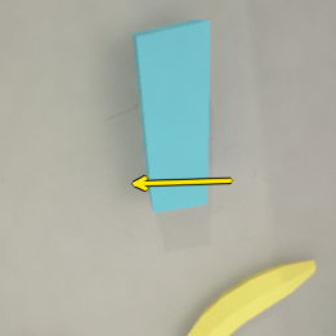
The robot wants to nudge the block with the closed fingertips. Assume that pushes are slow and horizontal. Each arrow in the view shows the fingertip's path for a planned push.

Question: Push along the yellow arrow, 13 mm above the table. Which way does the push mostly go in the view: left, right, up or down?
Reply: left

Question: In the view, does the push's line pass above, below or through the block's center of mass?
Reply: Below it

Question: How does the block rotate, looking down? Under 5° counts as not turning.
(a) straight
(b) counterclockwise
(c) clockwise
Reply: c
